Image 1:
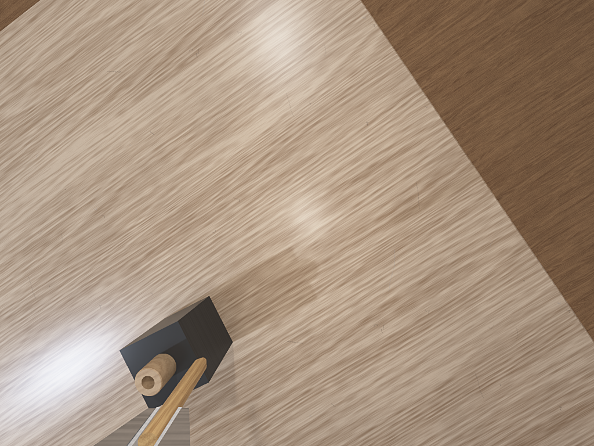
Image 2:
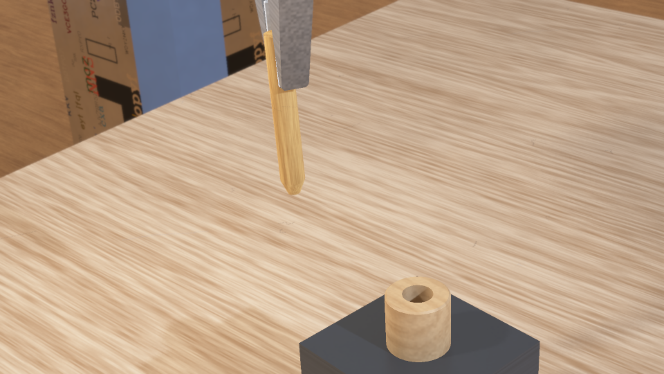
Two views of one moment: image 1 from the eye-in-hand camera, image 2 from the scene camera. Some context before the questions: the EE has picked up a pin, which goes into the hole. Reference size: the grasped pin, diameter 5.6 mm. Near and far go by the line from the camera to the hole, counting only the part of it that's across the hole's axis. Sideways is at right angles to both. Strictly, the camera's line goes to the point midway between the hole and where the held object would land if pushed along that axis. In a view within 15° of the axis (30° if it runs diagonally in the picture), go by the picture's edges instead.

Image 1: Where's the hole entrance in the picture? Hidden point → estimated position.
[148, 382]
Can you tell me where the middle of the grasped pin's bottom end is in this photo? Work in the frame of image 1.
[203, 360]
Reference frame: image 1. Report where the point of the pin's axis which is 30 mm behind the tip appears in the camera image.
[162, 420]
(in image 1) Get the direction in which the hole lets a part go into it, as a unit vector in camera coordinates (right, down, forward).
[0.05, -0.02, 1.00]
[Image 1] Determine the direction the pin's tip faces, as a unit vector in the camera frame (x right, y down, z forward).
[0.00, 0.00, 1.00]
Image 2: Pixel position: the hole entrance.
[417, 293]
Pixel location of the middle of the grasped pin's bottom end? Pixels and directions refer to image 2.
[294, 192]
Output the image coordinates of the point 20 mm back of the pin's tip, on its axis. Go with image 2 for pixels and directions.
[284, 108]
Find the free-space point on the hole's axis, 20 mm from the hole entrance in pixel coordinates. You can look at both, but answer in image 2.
[416, 209]
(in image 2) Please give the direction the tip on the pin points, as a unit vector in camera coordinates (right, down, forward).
[0.08, 0.90, 0.44]
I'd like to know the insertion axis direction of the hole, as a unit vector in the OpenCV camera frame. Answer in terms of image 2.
[0.05, 0.88, 0.48]
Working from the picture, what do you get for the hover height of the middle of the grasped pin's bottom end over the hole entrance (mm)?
10.9 mm
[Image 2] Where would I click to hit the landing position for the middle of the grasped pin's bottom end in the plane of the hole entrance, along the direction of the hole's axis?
[297, 234]
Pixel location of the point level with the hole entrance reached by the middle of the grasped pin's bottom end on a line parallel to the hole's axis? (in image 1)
[213, 346]
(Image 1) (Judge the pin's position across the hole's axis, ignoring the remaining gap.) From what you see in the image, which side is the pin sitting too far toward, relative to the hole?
The right
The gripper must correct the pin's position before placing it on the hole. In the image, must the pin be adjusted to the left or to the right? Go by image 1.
To the left
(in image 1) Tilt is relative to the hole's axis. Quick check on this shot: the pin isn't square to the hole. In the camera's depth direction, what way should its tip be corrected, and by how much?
Toward the camera, 3°
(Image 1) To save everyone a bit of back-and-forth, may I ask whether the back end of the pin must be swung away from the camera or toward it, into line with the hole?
Away
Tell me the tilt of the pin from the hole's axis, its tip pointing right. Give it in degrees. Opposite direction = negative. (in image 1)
-1
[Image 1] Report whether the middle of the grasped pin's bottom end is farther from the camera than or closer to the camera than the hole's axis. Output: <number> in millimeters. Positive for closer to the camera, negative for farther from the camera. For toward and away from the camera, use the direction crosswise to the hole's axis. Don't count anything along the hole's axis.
+34.4
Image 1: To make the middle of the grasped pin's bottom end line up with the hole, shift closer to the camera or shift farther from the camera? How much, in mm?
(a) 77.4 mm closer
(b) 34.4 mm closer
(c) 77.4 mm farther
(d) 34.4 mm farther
d
